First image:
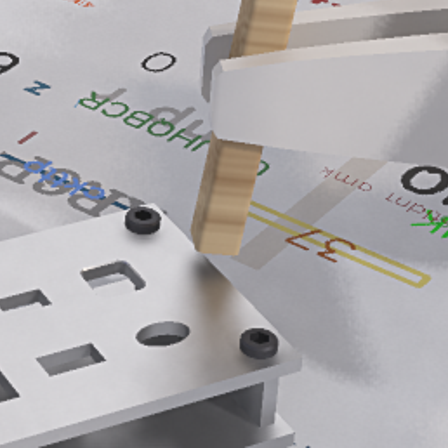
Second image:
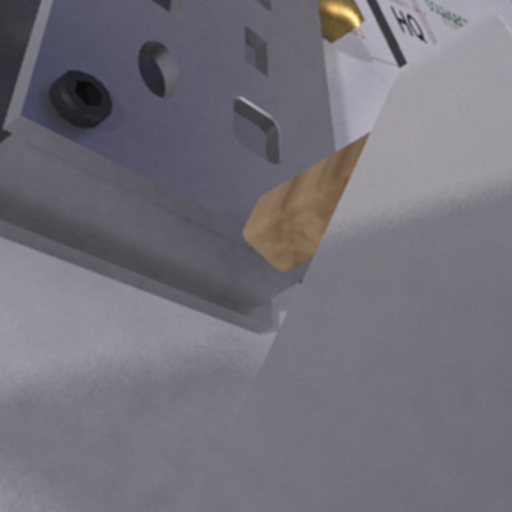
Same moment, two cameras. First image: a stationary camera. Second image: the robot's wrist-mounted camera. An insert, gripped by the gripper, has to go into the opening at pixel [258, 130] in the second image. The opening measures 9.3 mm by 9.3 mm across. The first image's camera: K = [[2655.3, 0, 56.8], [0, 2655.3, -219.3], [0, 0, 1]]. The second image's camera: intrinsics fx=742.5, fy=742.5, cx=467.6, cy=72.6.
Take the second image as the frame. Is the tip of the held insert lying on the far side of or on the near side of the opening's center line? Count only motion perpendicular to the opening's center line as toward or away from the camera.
Near side
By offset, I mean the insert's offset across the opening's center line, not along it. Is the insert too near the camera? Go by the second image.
Yes
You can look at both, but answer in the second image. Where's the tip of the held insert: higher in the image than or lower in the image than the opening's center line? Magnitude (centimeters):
1.3 cm lower
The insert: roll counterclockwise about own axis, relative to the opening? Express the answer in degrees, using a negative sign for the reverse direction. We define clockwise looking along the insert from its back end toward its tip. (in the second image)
-22
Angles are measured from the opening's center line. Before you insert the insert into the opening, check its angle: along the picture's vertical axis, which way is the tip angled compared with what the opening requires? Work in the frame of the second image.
Up
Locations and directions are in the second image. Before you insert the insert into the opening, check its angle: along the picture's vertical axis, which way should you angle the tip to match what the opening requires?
Down
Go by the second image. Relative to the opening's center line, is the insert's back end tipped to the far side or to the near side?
Near side
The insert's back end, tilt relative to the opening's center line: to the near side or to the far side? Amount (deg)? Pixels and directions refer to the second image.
7° to the near side
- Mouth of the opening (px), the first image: (113, 278)
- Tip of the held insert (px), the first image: (214, 241)
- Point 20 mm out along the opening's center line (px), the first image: (119, 183)
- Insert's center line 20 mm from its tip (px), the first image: (235, 148)
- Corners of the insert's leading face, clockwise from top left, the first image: (189, 226), (232, 230), (239, 256), (195, 252)
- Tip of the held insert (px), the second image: (273, 233)
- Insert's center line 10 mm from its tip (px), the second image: (330, 201)
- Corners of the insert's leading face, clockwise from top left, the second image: (262, 192), (303, 232), (285, 276), (240, 235)
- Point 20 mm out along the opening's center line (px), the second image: (361, 60)
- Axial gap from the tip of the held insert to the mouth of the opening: 0.3 cm
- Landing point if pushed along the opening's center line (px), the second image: (257, 243)
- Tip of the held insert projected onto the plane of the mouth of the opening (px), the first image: (213, 254)
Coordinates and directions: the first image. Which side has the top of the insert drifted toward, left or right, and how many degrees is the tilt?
Right, 7°
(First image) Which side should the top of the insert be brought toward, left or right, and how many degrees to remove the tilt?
Left, 7°
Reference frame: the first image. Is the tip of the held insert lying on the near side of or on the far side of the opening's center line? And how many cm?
1.0 cm to the far side
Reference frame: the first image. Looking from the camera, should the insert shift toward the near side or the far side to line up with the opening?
Near side
